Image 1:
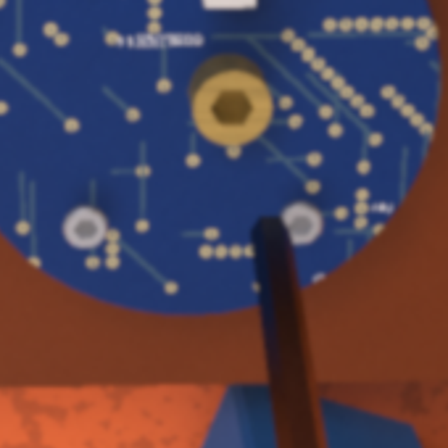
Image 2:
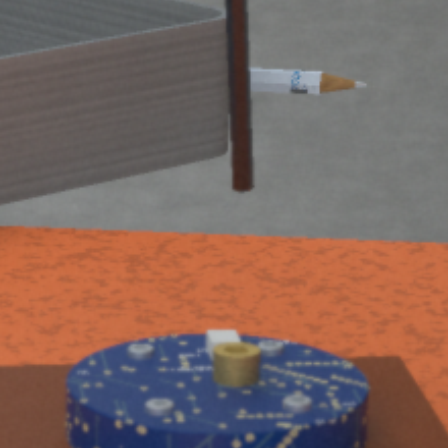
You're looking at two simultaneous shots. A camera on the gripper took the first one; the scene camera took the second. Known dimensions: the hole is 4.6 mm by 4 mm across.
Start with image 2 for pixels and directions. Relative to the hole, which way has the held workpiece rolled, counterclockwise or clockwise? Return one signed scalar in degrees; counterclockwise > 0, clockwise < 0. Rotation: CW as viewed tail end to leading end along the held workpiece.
0

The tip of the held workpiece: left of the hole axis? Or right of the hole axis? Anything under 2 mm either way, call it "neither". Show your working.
Leading end at [243, 189], hole at [236, 349]
Gap along the axis ≈ 29.8 mm
Pushed straight in, it lands at [239, 350]
Its miss has a component of 2.7 px right
Scale that way ≈ 5.62 px/mm
Offset = 2.7 / 5.62 = 0.5 mm
Answer: neither
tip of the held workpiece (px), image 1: [270, 230]
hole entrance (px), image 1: [232, 108]
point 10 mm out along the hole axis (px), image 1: [242, 144]
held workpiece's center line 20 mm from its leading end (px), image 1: [285, 331]
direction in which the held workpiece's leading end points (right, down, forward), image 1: [0.05, -0.38, 0.92]
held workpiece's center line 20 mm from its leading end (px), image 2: [239, 78]
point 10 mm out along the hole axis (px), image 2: [237, 296]
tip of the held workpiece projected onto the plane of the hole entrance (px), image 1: [236, 113]
